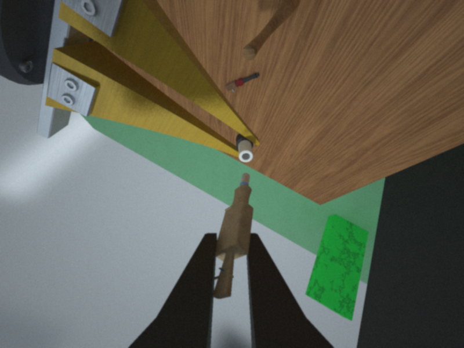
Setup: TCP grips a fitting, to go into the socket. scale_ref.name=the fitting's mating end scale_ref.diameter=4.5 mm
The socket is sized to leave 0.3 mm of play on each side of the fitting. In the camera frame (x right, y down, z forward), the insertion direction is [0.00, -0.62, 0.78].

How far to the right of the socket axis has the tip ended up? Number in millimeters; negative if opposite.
-1.2
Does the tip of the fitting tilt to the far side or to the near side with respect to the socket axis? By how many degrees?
3° to the far side
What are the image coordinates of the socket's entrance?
(246, 156)
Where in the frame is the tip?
(246, 176)
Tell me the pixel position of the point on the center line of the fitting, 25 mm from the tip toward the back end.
(239, 209)
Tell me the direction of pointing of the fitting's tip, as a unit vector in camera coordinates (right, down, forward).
[0.18, -0.59, 0.79]
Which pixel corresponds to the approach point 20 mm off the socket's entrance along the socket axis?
(248, 177)
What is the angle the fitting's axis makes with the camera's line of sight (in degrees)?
37
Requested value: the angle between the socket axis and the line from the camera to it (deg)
33
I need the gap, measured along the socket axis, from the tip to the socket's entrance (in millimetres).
18.1
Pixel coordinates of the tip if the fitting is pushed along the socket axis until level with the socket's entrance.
(244, 157)
